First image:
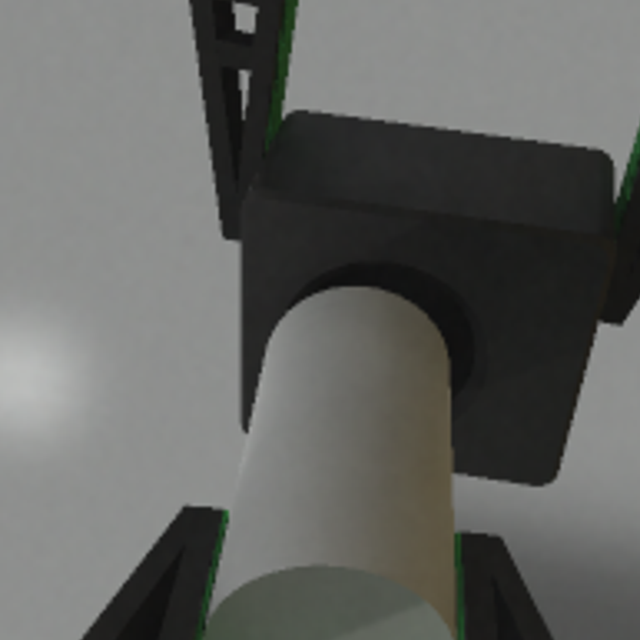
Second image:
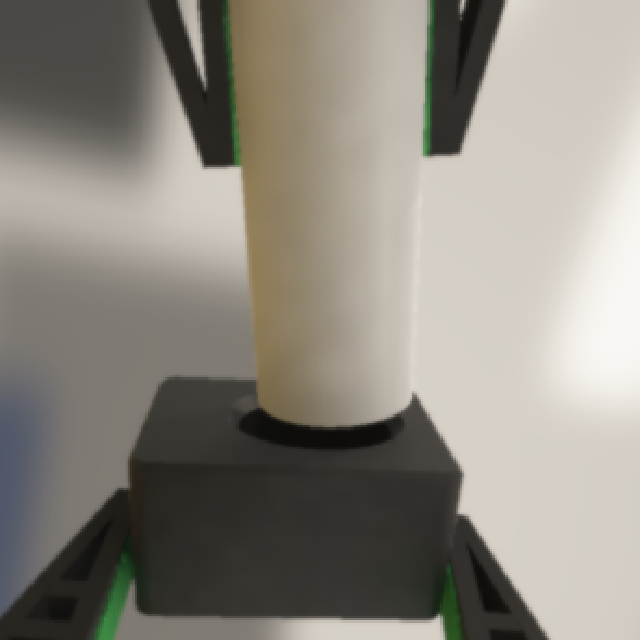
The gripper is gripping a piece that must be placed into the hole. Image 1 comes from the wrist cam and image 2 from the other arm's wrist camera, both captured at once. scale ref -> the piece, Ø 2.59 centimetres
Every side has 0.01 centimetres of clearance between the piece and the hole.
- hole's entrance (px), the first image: [381, 356]
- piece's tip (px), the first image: [356, 370]
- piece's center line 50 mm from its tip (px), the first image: [332, 621]
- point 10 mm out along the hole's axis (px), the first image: [371, 398]
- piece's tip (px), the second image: [334, 393]
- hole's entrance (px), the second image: [315, 416]
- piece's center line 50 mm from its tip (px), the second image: [328, 45]
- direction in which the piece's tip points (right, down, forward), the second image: [0.04, 0.86, 0.51]
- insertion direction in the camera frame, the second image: [-0.05, 0.90, 0.44]
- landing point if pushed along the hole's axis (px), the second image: [333, 416]
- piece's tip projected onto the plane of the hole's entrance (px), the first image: [361, 354]
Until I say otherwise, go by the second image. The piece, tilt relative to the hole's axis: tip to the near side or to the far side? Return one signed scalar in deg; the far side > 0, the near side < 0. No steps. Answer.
5.1
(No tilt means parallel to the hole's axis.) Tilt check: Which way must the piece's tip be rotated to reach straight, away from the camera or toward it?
The tip must be rotated 5.1° toward the camera.
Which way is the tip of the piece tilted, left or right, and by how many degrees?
Right, 5.3 degrees
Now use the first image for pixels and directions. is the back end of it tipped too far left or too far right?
right
